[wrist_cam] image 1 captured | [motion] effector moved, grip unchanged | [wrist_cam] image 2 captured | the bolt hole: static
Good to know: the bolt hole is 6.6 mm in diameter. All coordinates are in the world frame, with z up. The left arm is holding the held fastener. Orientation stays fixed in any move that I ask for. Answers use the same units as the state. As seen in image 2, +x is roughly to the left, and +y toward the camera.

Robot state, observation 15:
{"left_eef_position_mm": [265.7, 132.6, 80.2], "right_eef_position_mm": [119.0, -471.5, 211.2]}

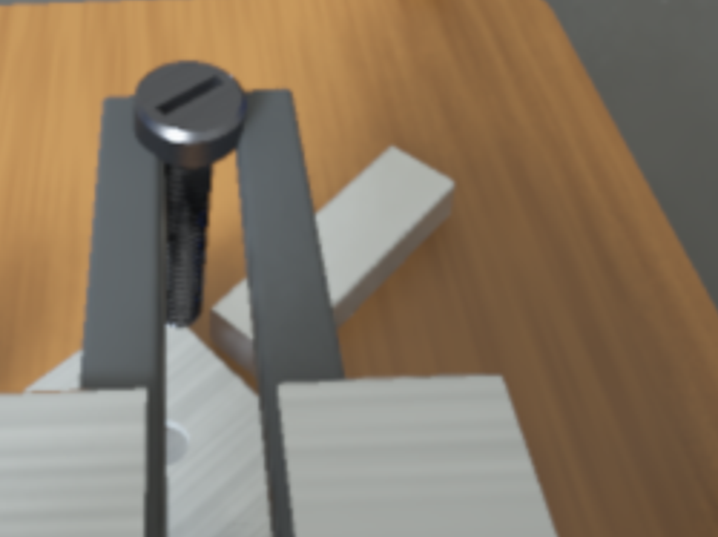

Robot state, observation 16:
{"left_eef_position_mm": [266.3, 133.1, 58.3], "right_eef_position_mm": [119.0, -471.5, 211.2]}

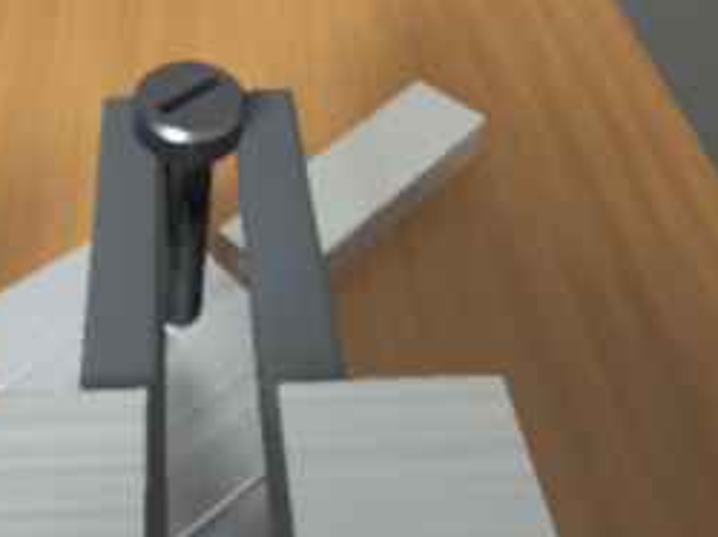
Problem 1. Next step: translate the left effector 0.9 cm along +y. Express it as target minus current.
[0.0, 9.0, 0.0]
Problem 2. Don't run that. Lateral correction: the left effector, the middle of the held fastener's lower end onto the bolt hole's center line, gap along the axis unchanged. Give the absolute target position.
[269.0, 133.0, 58.3]
